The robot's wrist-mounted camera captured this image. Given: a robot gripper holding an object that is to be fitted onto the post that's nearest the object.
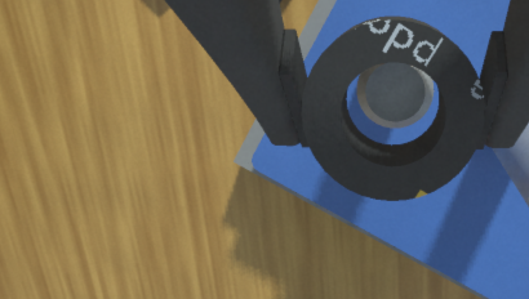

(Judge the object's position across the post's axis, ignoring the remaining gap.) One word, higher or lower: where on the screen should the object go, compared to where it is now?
higher

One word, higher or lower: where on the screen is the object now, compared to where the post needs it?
lower
